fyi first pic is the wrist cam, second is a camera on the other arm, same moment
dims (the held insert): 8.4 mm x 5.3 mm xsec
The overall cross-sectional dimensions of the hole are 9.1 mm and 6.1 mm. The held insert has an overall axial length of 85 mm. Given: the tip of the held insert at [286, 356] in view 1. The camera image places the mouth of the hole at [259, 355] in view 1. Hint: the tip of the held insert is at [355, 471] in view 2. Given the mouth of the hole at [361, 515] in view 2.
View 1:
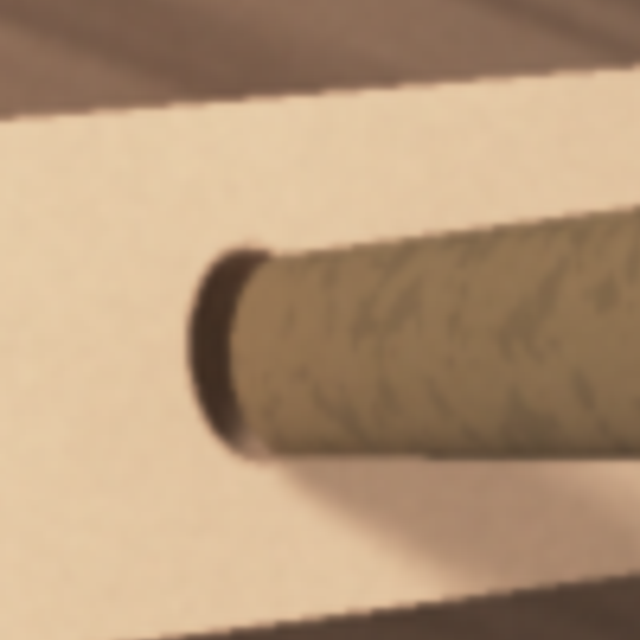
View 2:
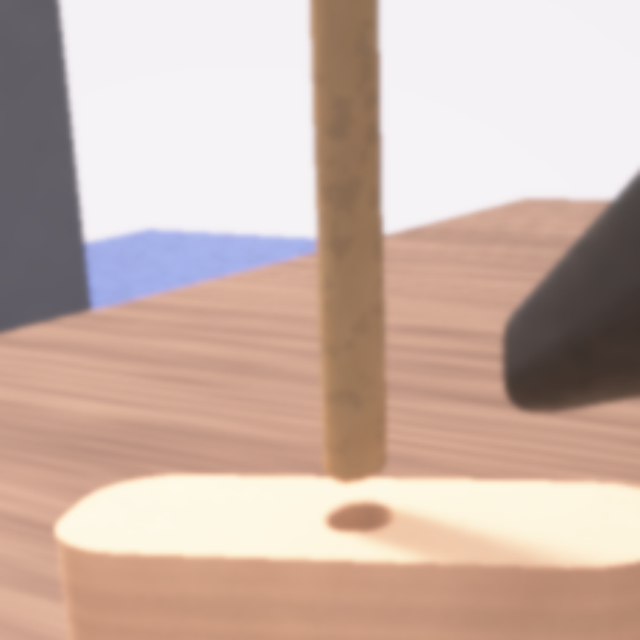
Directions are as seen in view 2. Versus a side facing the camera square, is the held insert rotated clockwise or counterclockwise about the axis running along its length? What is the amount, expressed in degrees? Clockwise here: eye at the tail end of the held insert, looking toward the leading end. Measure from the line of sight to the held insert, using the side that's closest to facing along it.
Clockwise, 17°

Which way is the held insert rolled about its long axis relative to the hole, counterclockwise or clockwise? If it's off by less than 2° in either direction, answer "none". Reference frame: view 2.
Clockwise

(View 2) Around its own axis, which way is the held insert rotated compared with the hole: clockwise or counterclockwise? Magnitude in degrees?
Clockwise, 5°

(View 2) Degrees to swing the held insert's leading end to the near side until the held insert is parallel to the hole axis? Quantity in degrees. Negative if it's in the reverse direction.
0

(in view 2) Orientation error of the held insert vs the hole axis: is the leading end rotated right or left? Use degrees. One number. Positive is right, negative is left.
-1
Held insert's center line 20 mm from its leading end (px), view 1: [485, 343]
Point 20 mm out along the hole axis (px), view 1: [439, 344]
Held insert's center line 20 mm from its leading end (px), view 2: [350, 242]
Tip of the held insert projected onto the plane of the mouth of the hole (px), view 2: [357, 515]
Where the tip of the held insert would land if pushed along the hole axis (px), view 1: [253, 358]

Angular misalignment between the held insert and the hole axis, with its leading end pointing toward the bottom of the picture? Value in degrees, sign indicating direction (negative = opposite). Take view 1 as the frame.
0
